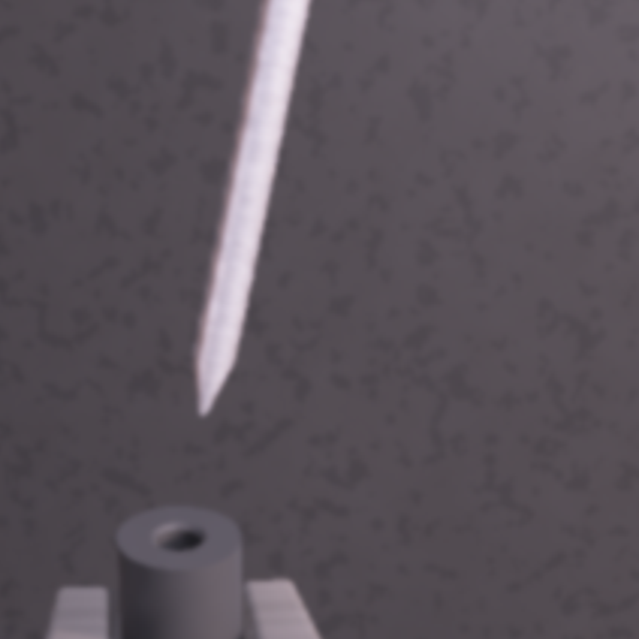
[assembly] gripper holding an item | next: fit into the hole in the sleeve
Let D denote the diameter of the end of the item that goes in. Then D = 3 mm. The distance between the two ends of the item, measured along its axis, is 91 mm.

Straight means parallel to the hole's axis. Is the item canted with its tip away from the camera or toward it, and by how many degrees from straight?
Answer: Tip toward the camera, 3°

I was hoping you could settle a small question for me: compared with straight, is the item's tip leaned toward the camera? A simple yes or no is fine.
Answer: Yes

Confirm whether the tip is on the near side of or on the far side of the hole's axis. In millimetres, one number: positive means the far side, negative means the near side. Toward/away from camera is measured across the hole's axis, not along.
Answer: -2

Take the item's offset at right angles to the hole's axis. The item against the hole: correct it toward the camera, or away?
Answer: away

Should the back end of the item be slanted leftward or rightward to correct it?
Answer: It should be slanted leftward.

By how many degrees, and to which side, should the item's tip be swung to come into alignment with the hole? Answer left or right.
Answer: 11 degrees, right

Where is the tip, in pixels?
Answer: (202,413)

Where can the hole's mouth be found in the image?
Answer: (179,536)

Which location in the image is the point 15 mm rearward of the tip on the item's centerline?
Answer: (242,212)

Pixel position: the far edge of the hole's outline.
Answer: (179,525)

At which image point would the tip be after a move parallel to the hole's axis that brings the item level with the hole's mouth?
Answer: (203,552)

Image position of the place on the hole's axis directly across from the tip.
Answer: (176,399)

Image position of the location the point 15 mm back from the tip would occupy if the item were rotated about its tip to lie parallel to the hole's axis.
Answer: (200,211)

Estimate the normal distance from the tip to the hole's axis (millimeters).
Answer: 3 mm
